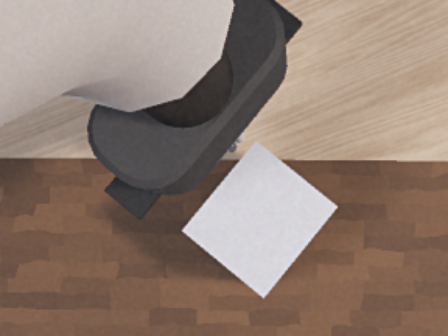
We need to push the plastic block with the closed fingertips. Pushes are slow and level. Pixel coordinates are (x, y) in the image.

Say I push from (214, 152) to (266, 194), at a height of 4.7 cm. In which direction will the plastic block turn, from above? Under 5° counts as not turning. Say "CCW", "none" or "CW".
CW
